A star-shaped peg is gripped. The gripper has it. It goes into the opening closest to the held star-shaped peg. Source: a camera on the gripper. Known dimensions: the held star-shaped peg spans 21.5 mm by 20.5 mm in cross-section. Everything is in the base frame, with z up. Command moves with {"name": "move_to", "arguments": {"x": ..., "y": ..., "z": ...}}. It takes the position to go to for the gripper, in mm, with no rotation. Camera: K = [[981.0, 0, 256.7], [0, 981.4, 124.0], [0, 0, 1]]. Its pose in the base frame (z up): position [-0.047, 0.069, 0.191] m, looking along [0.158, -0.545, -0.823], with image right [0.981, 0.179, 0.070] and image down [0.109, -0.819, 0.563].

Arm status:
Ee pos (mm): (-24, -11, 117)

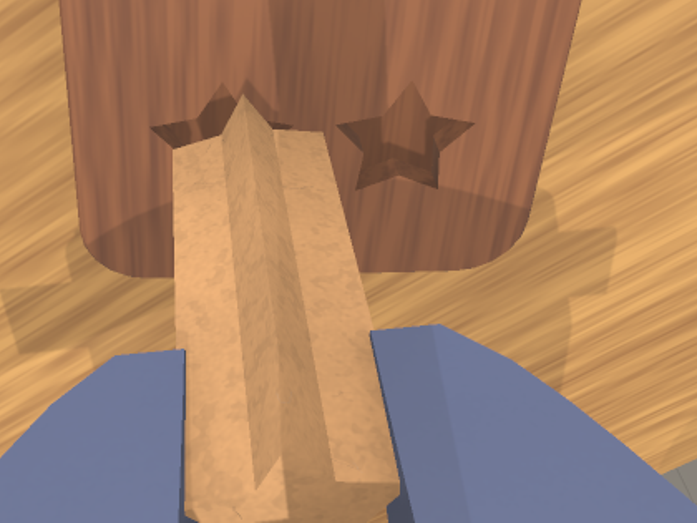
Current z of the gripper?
117 mm
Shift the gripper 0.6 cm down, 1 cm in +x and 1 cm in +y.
{"name": "move_to", "arguments": {"x": -14, "y": -1, "z": 111}}
